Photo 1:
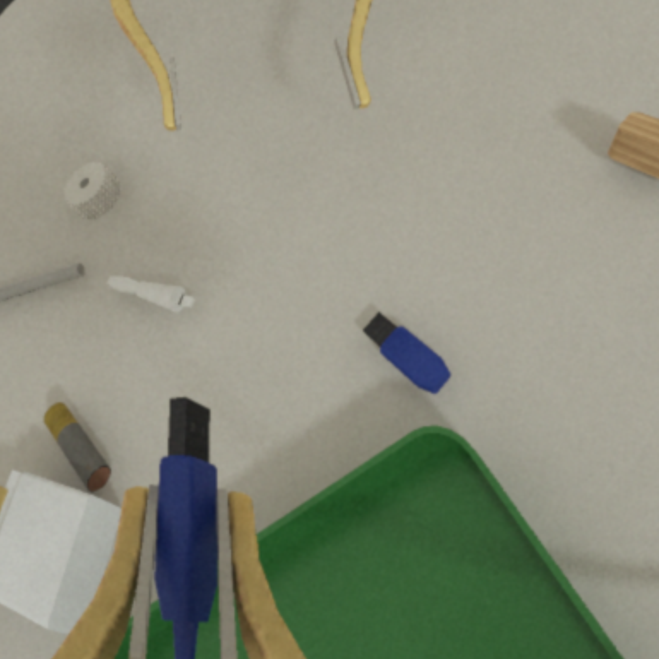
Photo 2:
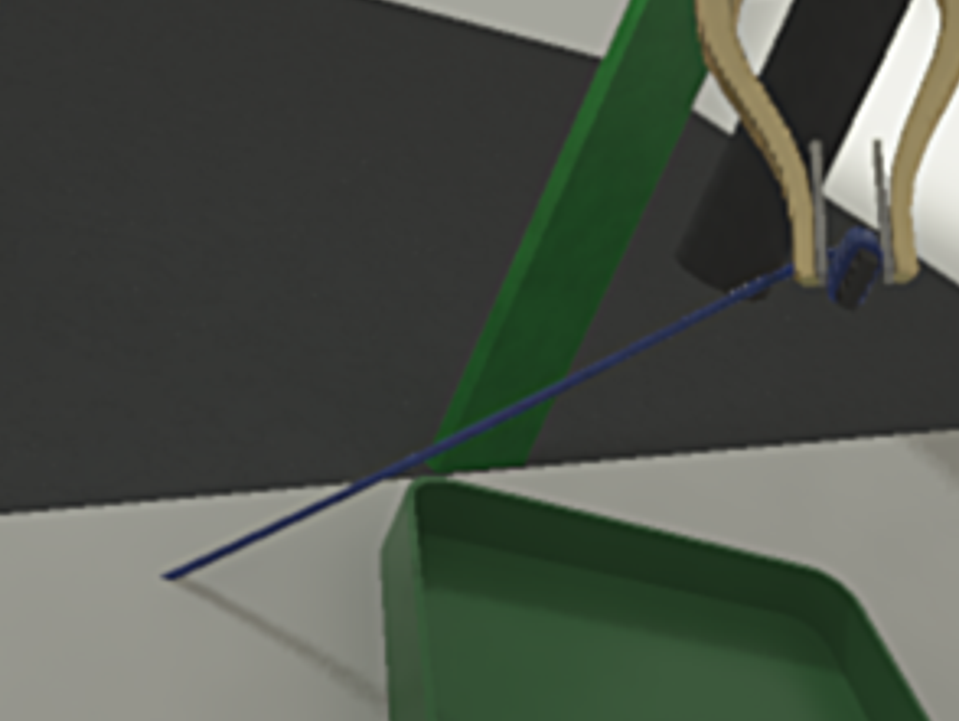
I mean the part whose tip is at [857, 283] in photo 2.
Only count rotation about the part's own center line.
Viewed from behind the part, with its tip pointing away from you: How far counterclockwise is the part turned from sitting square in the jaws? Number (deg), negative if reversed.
29.7

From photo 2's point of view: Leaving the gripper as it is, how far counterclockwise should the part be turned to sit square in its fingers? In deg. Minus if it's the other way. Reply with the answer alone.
29.7

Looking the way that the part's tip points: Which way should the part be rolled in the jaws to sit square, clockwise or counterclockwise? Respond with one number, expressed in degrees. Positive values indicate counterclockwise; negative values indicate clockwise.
-29.7

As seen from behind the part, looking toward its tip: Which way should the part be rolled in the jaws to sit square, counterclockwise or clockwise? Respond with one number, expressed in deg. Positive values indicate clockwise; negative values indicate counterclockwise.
29.7
